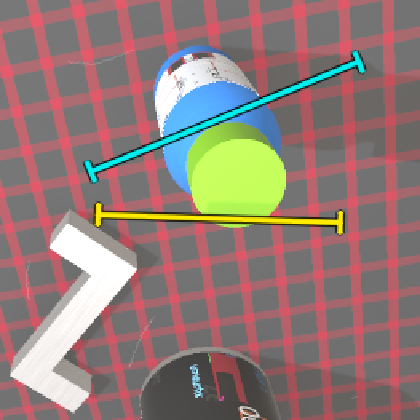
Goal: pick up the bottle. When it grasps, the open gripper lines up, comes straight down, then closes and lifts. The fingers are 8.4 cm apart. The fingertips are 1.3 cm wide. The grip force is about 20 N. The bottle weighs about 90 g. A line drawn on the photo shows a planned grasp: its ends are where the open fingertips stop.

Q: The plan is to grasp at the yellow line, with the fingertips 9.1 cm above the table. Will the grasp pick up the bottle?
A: No.
